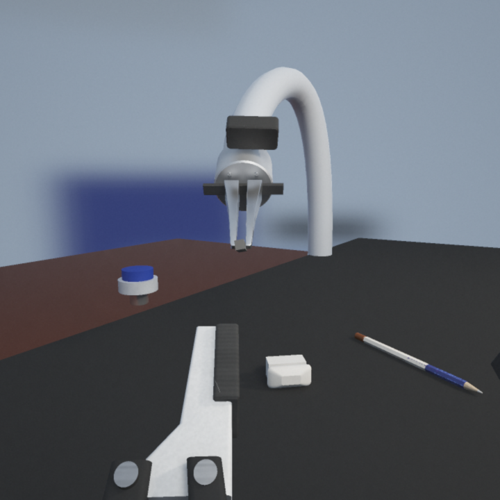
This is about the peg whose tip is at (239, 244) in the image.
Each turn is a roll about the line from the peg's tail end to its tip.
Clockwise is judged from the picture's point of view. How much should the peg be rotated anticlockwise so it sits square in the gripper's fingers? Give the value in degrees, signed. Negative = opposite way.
-9.6
